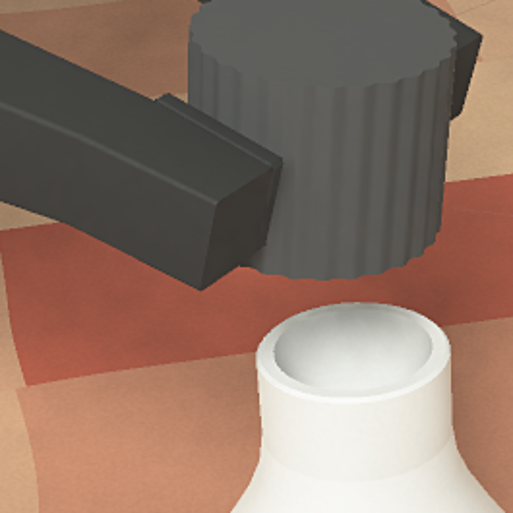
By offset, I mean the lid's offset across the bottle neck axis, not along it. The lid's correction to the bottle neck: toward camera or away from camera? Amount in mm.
Away from camera, 8 mm.
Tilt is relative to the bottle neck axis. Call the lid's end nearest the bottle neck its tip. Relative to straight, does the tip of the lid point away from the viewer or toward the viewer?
away
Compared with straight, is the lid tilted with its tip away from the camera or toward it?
It's tilted with its tip away from the camera.
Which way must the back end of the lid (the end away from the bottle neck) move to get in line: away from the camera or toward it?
Away from the camera
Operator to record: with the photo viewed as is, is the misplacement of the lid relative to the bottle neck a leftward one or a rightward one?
Leftward
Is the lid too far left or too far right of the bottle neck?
left
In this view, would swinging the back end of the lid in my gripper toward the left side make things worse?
No
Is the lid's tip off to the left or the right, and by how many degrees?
The left, 5°
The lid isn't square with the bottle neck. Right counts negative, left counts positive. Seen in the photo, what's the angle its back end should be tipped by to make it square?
5°
